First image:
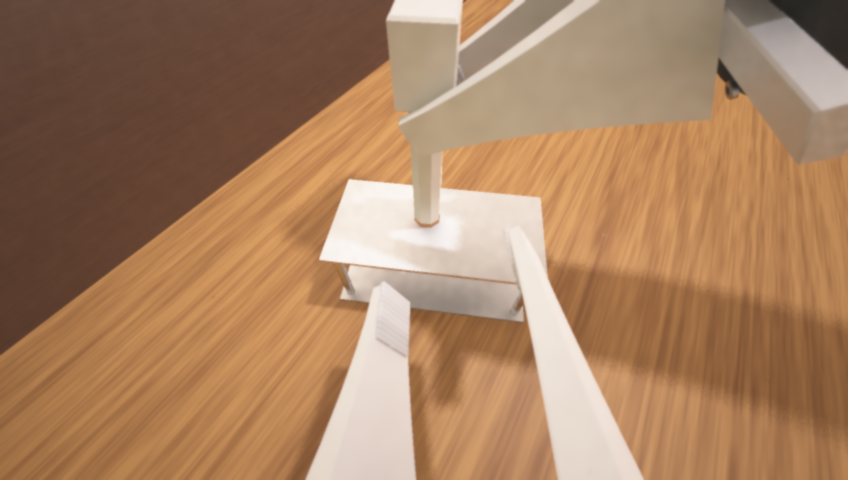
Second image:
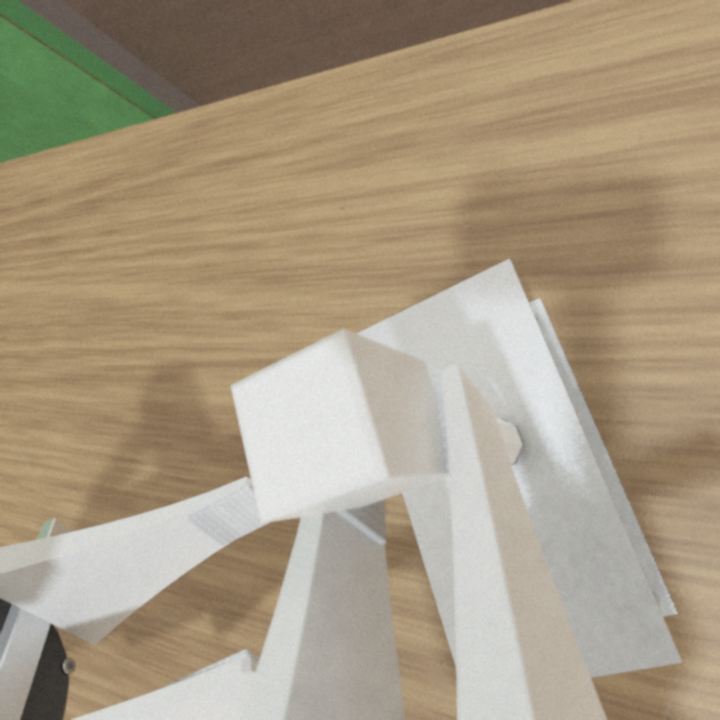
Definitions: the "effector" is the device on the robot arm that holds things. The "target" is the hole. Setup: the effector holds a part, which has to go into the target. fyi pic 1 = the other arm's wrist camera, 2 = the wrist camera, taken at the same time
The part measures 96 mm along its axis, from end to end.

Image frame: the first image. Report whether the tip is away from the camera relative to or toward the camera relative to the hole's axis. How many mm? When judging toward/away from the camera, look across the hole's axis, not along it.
0.0 mm
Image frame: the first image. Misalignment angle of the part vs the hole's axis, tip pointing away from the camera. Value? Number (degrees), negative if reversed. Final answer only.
0
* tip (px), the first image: x=427, y=213
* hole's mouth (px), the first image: x=427, y=217
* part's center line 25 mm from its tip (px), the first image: x=427, y=180
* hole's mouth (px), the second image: x=499, y=443
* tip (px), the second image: x=496, y=443
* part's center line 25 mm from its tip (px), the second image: x=468, y=440
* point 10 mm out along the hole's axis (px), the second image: x=489, y=442
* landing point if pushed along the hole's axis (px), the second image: x=499, y=443
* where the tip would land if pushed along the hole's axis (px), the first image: x=427, y=217
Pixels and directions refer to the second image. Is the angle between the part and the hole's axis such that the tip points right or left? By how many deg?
0°
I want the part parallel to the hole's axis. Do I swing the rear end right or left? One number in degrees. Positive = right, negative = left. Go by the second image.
0
